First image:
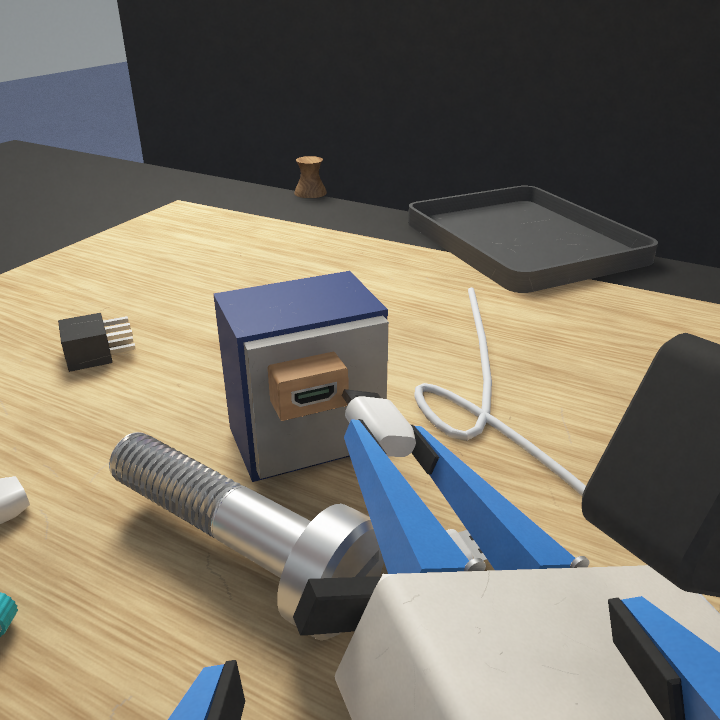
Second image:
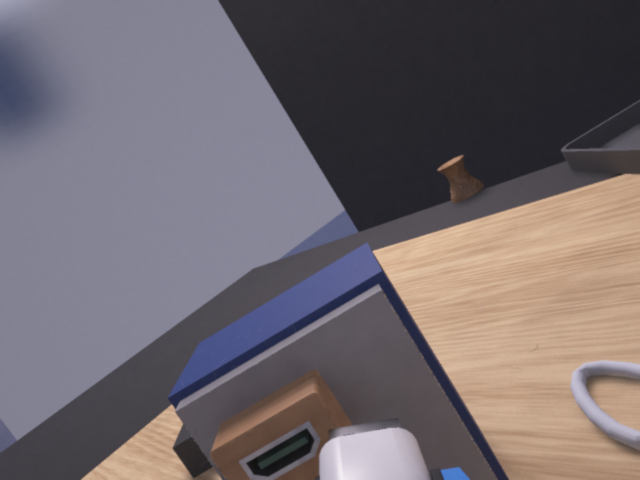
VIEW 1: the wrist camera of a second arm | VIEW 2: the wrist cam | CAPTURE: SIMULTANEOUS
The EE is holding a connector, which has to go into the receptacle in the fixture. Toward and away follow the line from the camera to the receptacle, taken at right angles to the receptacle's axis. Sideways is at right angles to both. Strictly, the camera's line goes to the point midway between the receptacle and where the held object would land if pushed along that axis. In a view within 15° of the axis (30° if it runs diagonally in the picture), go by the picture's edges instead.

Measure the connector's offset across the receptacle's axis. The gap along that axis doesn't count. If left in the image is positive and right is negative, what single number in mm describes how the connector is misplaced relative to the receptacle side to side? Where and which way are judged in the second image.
-16.6 mm
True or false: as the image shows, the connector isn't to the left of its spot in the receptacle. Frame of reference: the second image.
True
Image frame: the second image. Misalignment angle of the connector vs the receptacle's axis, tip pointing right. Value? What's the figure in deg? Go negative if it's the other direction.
0
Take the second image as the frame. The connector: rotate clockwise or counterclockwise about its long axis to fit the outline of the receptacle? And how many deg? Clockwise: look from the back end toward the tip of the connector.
counterclockwise, 22 deg
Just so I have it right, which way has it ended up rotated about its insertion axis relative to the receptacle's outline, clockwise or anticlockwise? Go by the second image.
Clockwise
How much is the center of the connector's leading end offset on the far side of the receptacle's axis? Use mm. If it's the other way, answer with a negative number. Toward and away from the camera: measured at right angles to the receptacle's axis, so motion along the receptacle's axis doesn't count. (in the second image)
-4.2
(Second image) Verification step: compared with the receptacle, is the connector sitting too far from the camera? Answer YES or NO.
NO
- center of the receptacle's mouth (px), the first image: [314, 395]
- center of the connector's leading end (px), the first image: [358, 396]
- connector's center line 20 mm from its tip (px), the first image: [382, 427]
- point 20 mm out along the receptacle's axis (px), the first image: [335, 427]
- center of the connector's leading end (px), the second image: [364, 433]
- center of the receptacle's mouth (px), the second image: [282, 455]
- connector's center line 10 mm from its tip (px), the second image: [369, 459]
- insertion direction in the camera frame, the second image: [-0.01, -0.16, 0.99]
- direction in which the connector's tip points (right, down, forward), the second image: [-0.02, -0.16, 0.99]
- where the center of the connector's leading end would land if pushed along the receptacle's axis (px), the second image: [364, 433]
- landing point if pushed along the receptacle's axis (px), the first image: [358, 395]
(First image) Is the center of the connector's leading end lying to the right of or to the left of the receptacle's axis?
right
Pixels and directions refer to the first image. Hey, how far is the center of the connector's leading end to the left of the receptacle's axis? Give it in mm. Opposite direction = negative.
-12.6
